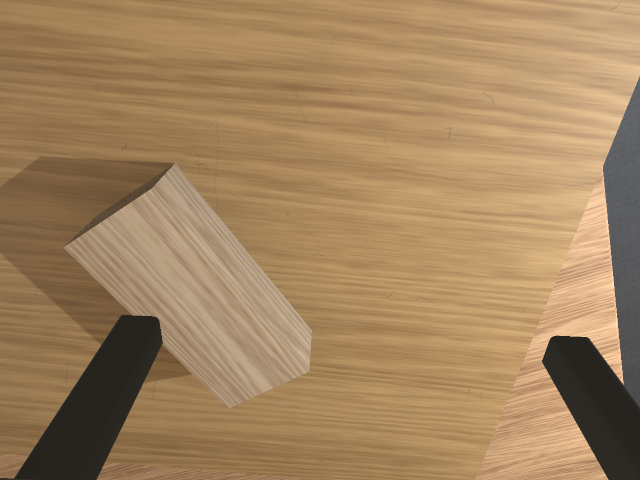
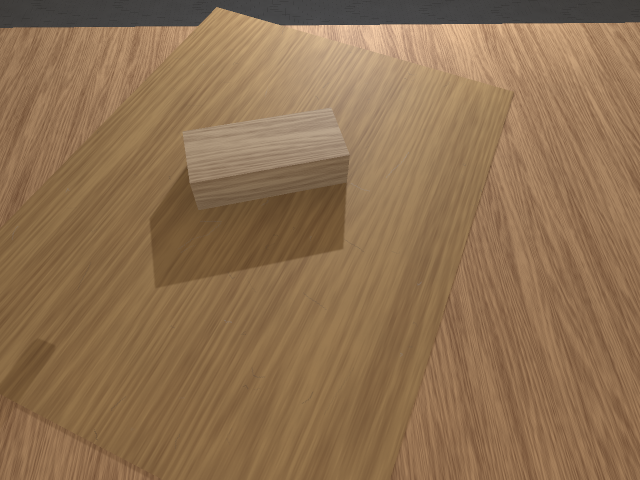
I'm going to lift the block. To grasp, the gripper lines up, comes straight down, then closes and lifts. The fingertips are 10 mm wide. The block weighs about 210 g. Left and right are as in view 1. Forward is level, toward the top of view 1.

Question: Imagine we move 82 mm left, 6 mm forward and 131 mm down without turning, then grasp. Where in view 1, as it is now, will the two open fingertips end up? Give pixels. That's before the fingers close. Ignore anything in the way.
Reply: (86, 155) and (286, 165)

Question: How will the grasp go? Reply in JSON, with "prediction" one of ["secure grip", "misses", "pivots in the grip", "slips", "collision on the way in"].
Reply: {"prediction": "misses"}
